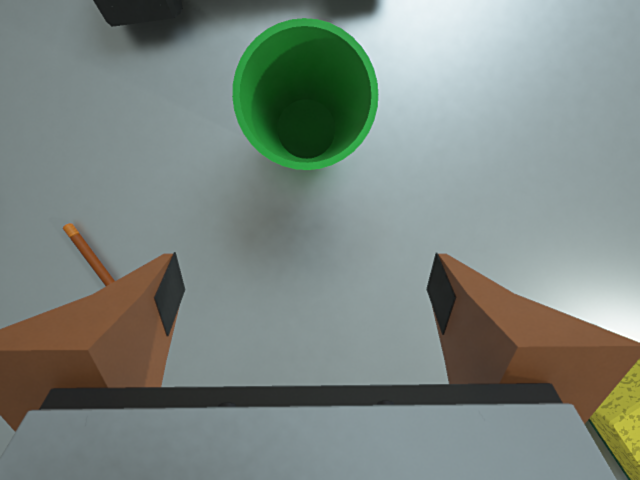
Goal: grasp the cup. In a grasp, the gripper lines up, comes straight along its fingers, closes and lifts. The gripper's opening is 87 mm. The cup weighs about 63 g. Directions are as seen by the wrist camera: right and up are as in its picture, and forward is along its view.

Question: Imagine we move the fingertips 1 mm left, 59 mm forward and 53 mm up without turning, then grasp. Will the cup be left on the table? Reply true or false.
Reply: true
